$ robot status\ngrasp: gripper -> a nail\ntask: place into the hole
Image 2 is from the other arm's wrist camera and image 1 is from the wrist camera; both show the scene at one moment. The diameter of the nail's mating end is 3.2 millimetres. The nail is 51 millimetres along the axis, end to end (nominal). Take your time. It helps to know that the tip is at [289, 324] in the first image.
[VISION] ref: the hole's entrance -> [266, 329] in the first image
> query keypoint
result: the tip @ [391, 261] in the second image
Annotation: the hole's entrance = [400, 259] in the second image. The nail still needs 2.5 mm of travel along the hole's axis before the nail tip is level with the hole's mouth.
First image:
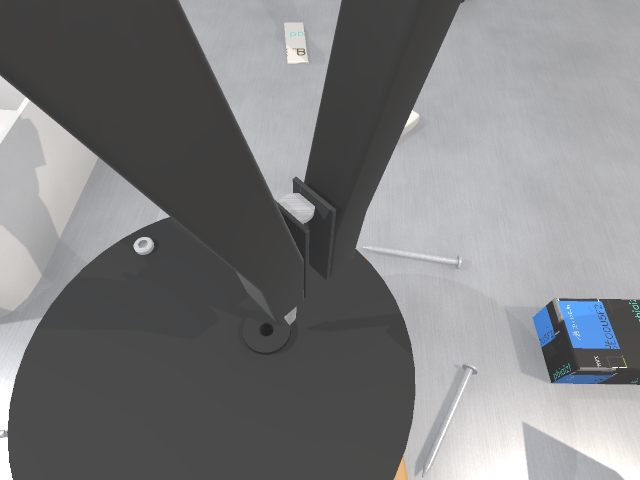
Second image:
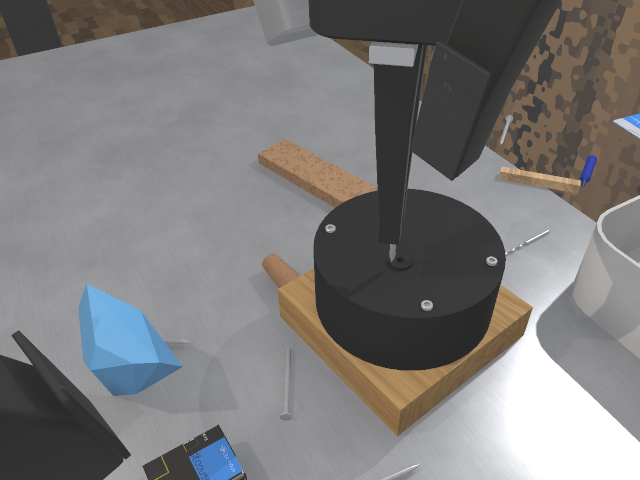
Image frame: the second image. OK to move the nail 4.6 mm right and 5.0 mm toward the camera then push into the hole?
No. That move goes the wrong way. Tilt the nail's rear end 4° away from the camera, pivoting on its tip. Shift the nail 4.6 mm right and 5.0 mm away from the camera. Then slide it straight in.
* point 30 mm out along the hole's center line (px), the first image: [256, 280]
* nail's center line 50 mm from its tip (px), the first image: [296, 210]
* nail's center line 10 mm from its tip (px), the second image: [392, 249]
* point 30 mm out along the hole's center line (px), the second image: [404, 218]
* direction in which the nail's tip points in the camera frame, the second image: [0.04, 0.69, 0.72]
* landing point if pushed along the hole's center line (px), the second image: [391, 264]
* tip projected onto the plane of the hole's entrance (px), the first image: [290, 327]

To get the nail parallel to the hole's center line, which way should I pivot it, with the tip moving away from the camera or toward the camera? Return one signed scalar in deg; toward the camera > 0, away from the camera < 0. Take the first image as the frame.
-2
